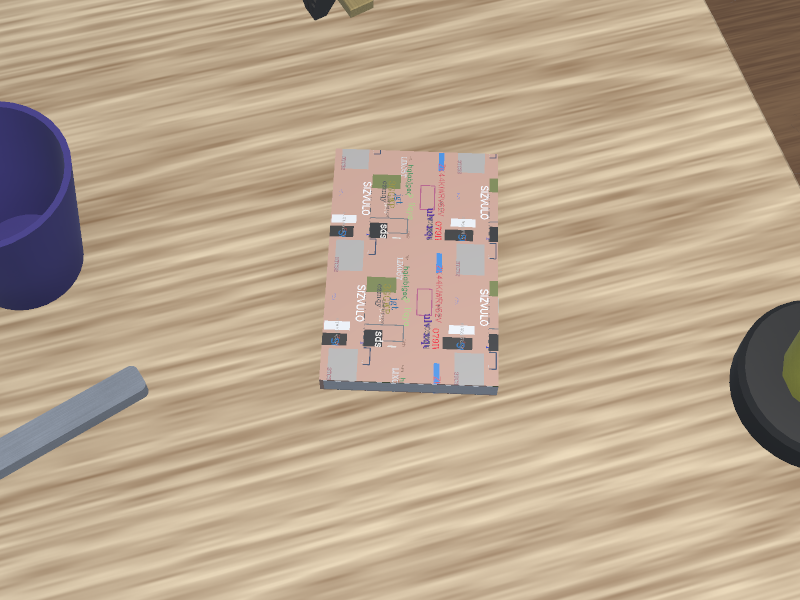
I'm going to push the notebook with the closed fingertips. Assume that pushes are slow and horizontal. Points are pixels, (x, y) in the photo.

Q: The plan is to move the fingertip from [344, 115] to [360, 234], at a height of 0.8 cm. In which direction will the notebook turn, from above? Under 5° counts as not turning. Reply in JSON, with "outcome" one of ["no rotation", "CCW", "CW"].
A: {"outcome": "CCW"}
